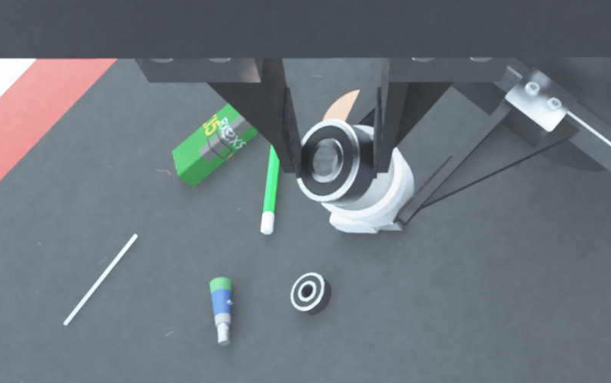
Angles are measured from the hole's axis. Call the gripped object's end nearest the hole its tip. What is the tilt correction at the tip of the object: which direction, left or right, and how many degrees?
Left, 22°
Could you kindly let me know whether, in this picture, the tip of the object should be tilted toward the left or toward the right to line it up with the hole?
The tip should be tilted toward the left.
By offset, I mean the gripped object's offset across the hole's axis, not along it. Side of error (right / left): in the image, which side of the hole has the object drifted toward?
Left
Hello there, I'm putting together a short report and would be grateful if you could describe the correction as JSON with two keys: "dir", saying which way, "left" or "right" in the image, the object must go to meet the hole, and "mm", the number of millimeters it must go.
{"dir": "right", "mm": 1.7}
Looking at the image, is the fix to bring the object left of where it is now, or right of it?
The fix is to bring it right.
